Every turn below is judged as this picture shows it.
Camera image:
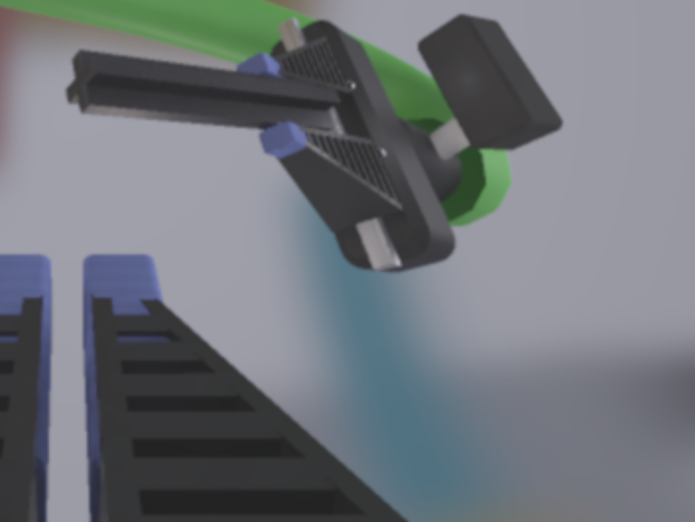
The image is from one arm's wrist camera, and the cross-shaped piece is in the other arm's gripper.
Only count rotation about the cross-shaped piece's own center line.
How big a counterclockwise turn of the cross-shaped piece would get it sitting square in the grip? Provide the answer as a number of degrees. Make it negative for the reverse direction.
1
